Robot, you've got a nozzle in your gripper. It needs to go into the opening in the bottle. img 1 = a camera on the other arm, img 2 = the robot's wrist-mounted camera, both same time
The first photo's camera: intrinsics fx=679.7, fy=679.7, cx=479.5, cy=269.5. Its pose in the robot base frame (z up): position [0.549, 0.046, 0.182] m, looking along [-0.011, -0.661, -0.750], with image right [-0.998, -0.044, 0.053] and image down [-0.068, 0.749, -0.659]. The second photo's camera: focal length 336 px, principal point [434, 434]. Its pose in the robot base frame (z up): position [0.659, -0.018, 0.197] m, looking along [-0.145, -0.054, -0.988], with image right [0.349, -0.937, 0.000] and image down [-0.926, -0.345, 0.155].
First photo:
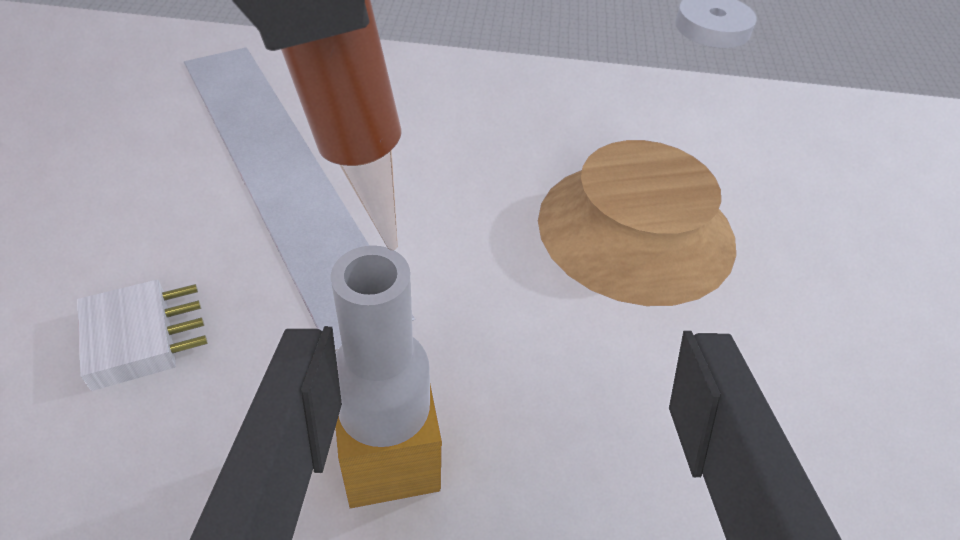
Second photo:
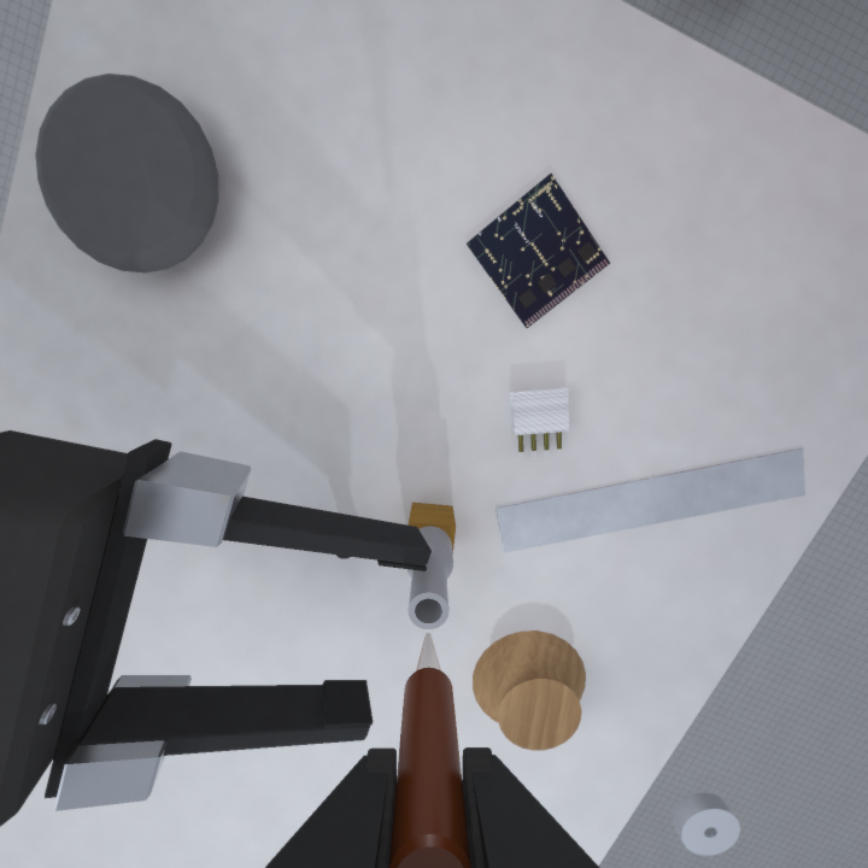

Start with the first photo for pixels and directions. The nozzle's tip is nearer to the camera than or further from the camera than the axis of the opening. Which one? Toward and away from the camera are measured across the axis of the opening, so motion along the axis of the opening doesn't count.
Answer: Further
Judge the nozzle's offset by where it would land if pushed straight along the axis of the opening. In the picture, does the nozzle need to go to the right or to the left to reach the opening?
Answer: It needs to go to the left.
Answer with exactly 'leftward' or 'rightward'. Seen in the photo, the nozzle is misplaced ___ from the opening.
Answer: rightward
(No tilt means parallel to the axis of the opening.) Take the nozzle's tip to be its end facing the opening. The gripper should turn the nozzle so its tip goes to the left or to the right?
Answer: So the tip goes to the left.
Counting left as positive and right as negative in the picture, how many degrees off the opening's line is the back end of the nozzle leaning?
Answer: 9°
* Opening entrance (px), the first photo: [370, 274]
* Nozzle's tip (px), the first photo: [392, 246]
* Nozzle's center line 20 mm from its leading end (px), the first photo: [370, 174]
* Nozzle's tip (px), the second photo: [428, 635]
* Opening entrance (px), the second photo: [428, 611]
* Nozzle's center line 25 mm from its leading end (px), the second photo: [428, 682]
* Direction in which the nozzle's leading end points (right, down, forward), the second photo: [-0.02, 0.00, 1.00]
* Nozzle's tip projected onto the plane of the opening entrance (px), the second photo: [428, 622]
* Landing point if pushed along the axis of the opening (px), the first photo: [394, 269]
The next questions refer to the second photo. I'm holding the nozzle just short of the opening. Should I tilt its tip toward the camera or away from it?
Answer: Toward the camera.
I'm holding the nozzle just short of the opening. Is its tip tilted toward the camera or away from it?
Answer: Away from the camera.
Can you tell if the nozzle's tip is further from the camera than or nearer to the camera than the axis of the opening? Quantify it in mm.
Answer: 5.1 mm further
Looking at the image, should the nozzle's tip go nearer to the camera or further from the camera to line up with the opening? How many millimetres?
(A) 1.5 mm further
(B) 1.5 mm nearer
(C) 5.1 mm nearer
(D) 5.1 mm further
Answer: C
